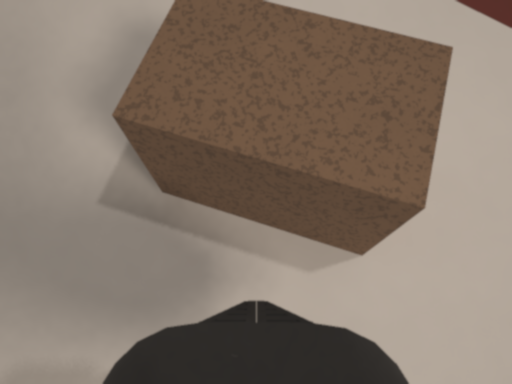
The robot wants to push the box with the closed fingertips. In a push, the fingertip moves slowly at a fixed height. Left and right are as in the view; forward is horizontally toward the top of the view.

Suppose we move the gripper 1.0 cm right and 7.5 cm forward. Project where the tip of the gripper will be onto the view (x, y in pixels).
(278, 139)

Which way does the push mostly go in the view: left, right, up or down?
up

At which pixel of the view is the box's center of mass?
(282, 132)

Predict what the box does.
It slides along with almost no turn.
